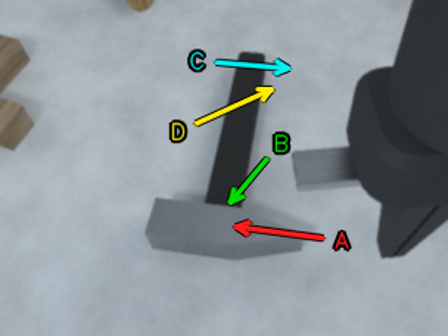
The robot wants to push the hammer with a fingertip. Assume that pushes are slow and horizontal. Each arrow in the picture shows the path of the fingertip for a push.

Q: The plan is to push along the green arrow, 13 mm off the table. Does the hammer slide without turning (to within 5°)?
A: No
